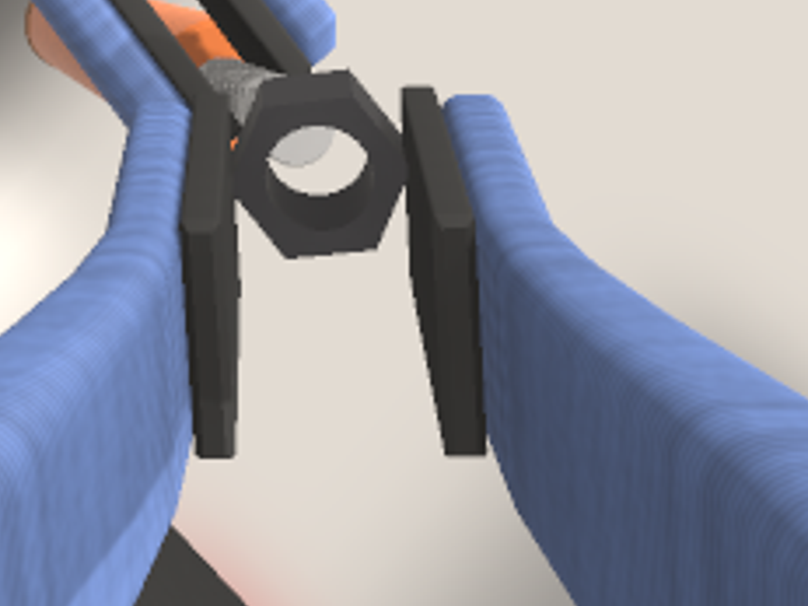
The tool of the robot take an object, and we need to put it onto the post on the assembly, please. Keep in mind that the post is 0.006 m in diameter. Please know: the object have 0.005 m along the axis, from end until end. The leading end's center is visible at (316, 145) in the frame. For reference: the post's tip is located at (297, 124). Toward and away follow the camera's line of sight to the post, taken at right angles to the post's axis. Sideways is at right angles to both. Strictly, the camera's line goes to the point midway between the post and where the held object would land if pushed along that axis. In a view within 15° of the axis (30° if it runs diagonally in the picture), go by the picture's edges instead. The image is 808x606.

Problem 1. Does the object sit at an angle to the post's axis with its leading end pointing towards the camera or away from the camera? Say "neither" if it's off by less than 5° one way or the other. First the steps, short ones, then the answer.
Leading end at (316, 145)
10 mm back along its center line: (322, 214)
If it were straight, that would be at (368, 169)
The difference has a component of 23.0 px towards the camera
At about 16.98 px/mm, that's 23.0 / 16.98 = 1.4 mm
Its back end leans asin(1.4 / 10) = 8° that way, so its leading end points away from the camera
Final answer: Away

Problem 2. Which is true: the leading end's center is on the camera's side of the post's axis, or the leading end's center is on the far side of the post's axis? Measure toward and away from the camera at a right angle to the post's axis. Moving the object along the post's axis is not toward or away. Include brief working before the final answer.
Leading end at (316, 145), post at (297, 124)
Gap along the axis ≈ 10.3 mm
Pushed straight on, it lands at (272, 124)
Its miss has a component of 22.9 px towards the camera
Scale that way ≈ 13.89 px/mm
Offset = 22.9 / 13.89 = 1.6 mm
Final answer: Camera's side

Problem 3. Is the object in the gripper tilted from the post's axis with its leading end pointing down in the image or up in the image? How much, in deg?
20° up

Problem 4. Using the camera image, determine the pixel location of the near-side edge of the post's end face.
(260, 107)

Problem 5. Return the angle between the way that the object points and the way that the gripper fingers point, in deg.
0
